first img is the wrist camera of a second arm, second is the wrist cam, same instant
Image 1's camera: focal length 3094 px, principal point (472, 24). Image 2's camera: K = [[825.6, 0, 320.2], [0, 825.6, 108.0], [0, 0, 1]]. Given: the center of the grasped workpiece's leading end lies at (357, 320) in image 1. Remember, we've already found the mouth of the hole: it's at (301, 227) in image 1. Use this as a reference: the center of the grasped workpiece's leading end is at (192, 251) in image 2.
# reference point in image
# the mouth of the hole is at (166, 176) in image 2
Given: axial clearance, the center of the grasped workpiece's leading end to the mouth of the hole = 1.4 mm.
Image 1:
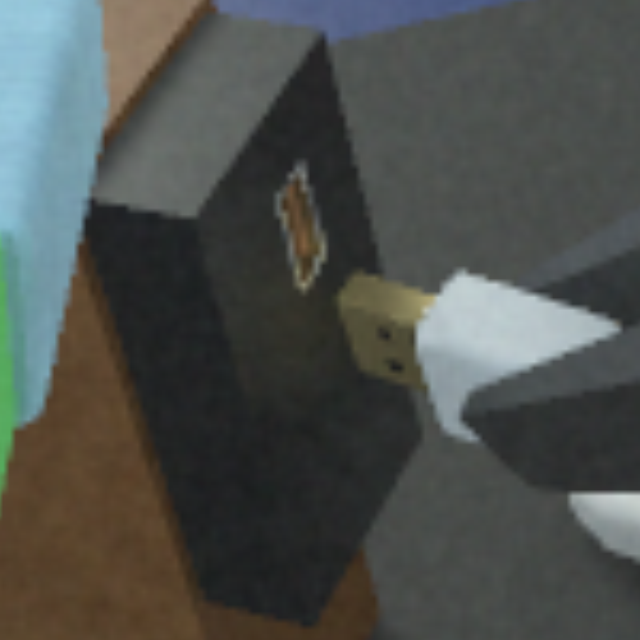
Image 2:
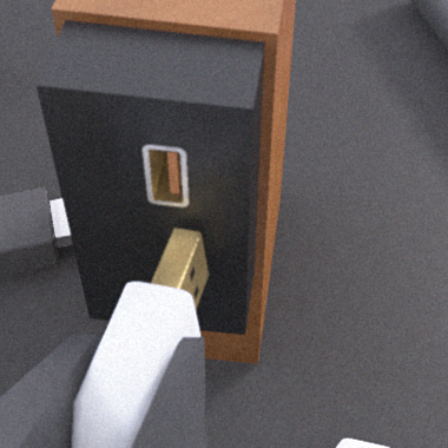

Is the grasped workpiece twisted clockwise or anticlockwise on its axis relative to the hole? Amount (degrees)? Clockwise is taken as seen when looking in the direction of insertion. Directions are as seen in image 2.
5 deg anticlockwise
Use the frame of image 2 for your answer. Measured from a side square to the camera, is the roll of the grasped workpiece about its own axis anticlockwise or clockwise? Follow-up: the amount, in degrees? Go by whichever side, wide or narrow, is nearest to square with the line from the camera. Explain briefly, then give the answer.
Across its tip, its midline runs from (179, 248) to (205, 253)
Square to the camera, that would run from (179, 246) to (205, 256)
So it's rolled about 19° anticlockwise
Answer: 19 deg anticlockwise
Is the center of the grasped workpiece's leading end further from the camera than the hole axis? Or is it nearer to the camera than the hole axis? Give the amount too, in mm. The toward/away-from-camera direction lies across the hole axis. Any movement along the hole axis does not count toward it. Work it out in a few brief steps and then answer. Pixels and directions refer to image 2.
Image 2: tip at (192, 251), hole at (166, 176)
Image 1: tip at (357, 320), hole at (301, 227)
Let g be the gap along the axis, d the offset away from image 2's camera, and s the offset to the right in image 2
s ≈ 6.5 mm
In image 2 it looks 10.7 mm out along the axis: 0.79 g + 0.61 d - 0.02 s = 10.7
In image 1 it looks 8.7 mm across the axis (down is positive): 0.8 d - 0.6 s = 8.7
Solving: g = 1.5 mm, d = 15.7 mm
Answer: 15.7 mm further
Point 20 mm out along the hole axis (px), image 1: (475, 260)
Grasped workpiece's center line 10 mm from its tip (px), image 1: (434, 346)
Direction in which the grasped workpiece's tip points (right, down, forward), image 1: [-0.84, -0.23, 0.49]
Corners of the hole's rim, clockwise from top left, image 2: (147, 148), (180, 151), (183, 203), (153, 200)
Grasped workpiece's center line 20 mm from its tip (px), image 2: (148, 362)
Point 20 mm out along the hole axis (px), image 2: (135, 293)
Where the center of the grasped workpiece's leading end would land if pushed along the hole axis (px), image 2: (193, 244)
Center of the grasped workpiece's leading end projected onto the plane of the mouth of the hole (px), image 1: (345, 318)
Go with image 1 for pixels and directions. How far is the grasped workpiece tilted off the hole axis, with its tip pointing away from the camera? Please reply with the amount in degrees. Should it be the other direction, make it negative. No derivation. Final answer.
+5
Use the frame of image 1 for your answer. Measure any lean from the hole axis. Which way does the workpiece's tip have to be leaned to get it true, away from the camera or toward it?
Toward
